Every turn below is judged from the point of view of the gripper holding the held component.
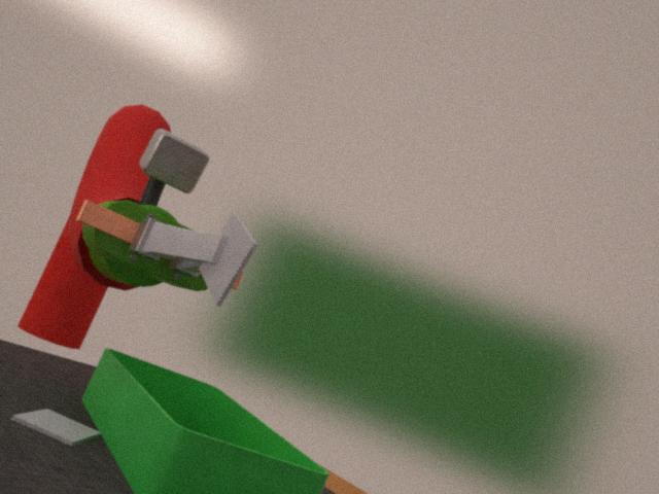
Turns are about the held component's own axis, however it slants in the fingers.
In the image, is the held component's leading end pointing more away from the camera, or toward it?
toward
